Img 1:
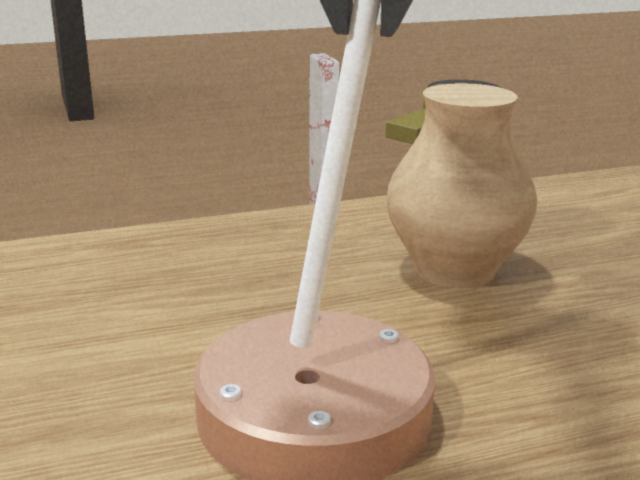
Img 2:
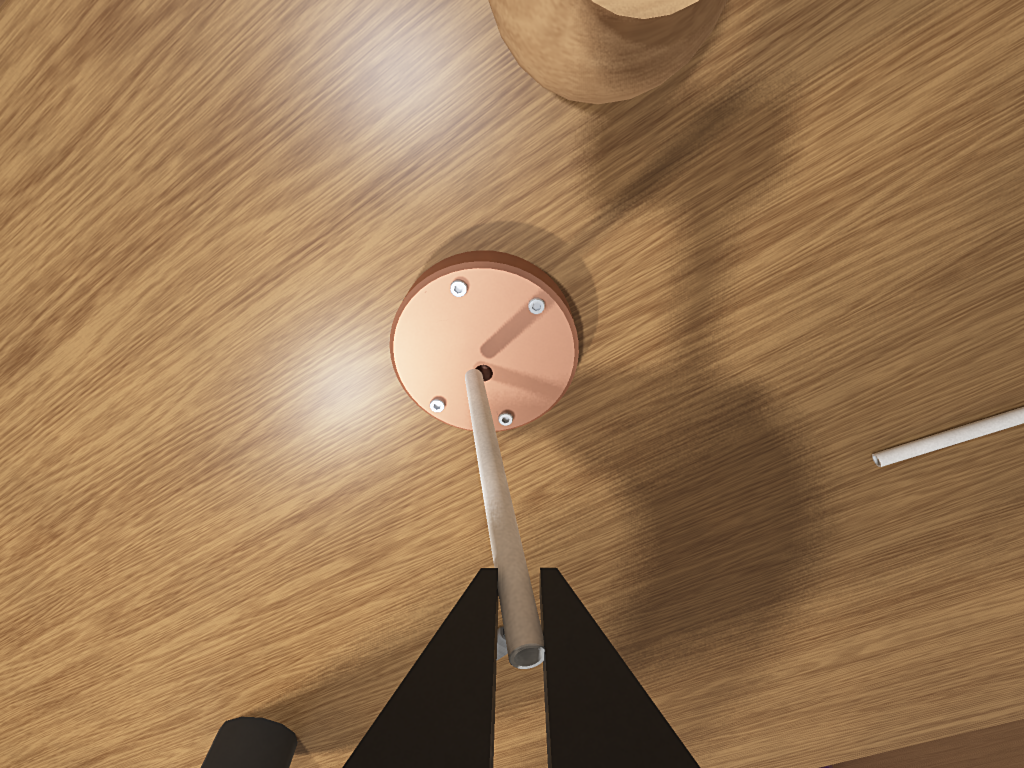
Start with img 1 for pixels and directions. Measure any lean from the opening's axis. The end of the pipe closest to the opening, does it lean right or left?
It leans left.
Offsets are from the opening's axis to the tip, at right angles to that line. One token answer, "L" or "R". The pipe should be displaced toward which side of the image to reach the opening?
R
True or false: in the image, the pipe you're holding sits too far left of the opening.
True
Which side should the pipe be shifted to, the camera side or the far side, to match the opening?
The camera side, 4.2 mm.
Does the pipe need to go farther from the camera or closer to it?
Closer to the camera, by 4.2 mm.
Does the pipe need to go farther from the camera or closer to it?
Closer to the camera, by 4.2 mm.
